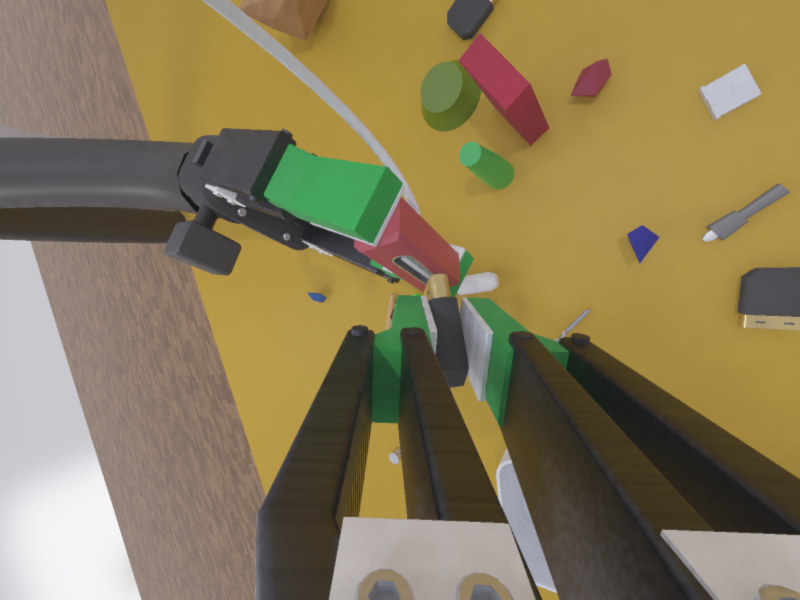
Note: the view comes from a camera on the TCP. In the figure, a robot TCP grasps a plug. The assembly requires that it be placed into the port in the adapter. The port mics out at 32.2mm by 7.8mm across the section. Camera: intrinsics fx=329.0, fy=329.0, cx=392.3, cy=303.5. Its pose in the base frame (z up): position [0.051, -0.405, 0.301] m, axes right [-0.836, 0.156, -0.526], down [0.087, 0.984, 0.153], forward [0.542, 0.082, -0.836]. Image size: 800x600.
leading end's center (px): (433, 286)
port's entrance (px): (420, 272)
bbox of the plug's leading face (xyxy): [421, 272, 448, 297]
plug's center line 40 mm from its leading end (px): (448, 378)
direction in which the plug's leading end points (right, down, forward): [-0.12, -0.96, 0.27]
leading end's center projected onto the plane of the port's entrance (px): (433, 282)

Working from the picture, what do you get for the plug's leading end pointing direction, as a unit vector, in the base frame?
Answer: [0.16, -0.94, -0.31]

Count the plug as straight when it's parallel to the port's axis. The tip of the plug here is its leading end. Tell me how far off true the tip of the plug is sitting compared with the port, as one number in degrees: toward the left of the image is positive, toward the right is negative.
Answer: 8°

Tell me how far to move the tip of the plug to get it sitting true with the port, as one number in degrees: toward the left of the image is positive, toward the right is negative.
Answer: -8°

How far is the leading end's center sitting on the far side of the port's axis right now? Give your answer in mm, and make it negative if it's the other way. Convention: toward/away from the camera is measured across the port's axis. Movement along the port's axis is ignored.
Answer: 10

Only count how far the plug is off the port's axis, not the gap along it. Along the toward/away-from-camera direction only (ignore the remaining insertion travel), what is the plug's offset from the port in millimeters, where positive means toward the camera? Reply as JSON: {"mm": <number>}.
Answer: {"mm": -10}

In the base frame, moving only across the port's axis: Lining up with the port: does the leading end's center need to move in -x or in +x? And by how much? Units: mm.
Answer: +x, 1 mm

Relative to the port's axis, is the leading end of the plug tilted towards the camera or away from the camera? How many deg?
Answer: towards, 5°

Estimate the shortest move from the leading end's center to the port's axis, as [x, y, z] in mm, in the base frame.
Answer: [0.5, -5.1, 10.4]

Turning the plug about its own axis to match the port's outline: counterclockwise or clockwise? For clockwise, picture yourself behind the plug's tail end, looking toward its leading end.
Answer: counterclockwise
